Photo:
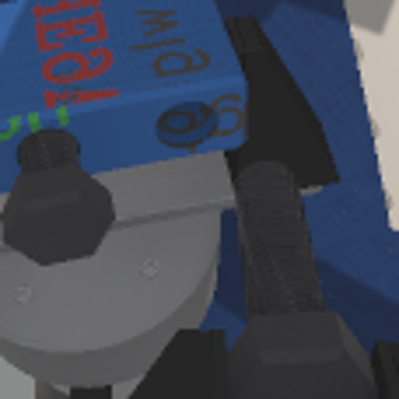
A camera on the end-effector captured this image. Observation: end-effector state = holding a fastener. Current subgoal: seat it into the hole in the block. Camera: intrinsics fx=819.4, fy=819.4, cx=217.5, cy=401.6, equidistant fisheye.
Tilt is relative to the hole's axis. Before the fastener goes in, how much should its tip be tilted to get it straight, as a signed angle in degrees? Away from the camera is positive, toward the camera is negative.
-18°
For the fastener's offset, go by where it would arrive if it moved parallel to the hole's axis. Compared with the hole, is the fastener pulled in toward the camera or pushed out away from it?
Pulled in
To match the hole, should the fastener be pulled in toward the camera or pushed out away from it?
Pushed out
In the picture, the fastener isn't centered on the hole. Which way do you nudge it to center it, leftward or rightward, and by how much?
Leftward, 11 mm
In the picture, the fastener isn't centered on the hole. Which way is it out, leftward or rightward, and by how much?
Rightward, 11 mm
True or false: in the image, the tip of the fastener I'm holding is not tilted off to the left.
True
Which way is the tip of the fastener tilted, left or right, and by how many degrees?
Right, 6 degrees
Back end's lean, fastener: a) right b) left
b
